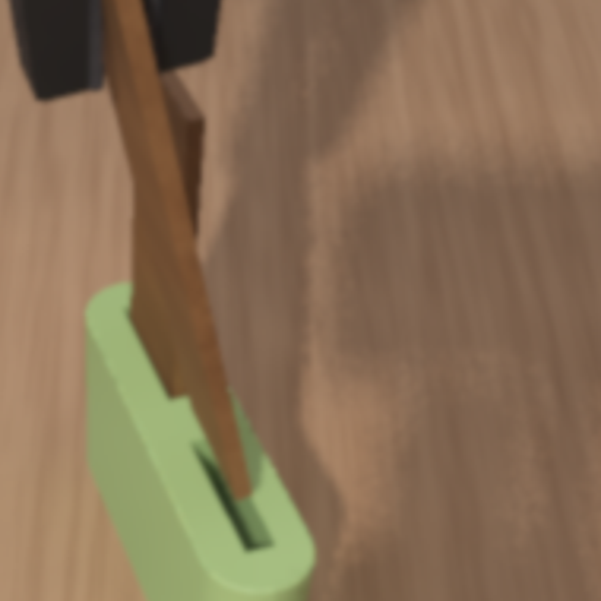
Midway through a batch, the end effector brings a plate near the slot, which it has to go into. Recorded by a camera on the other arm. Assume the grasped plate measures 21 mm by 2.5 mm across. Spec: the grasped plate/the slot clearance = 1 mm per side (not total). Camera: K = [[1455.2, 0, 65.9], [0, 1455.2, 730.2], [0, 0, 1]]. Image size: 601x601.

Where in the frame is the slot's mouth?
(231, 492)
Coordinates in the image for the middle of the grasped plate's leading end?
(221, 452)
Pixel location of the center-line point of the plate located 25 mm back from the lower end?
(187, 310)
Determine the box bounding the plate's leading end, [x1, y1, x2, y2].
[191, 405, 253, 502]
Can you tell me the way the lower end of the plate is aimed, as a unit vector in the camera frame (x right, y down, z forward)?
[0.26, 0.58, 0.77]
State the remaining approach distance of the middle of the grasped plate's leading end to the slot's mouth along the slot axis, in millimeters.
3.2 mm
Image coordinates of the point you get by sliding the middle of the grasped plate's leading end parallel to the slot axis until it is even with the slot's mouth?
(220, 468)
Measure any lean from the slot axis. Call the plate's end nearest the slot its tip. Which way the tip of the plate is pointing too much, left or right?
It points too much to the right.
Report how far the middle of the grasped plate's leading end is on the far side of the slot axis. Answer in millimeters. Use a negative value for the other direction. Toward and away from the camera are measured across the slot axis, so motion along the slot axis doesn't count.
4.6
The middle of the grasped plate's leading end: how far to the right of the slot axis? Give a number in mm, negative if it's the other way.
-1.9
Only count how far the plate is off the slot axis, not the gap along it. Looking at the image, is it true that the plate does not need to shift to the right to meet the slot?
No
